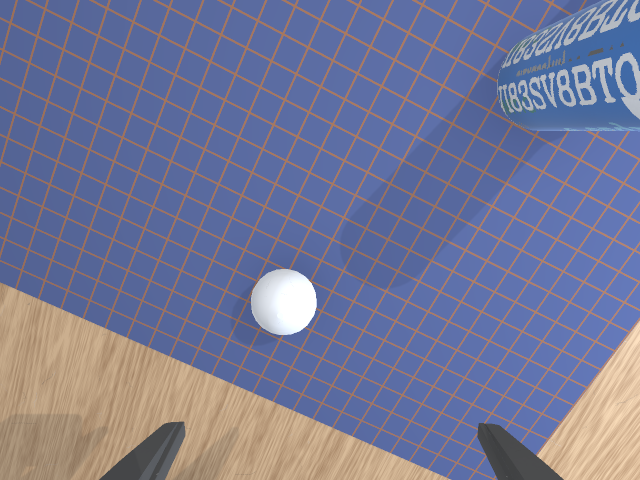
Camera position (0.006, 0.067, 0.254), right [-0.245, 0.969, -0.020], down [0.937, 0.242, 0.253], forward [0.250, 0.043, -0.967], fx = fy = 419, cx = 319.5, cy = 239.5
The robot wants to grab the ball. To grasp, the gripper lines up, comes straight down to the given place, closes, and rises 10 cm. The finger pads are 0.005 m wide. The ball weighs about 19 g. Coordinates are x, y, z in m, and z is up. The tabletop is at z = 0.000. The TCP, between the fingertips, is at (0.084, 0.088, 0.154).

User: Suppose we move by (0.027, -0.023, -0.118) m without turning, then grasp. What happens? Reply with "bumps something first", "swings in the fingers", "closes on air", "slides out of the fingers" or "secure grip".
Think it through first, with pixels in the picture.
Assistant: Open fingertips: (206, 315) and (351, 315)
Their height above the table: 0.036 m
Way in: clear.
The fingers overlap it by 0.004 m from their tips.
They meet a corner or a slope.
That's too steep for friction to hold.
Answer: slides out of the fingers

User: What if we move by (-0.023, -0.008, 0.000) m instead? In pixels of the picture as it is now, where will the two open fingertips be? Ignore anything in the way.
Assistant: (169, 349) and (477, 349)

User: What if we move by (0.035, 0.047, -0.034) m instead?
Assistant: (318, 469) and (532, 471)

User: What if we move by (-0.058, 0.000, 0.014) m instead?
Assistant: (208, 250) and (592, 248)
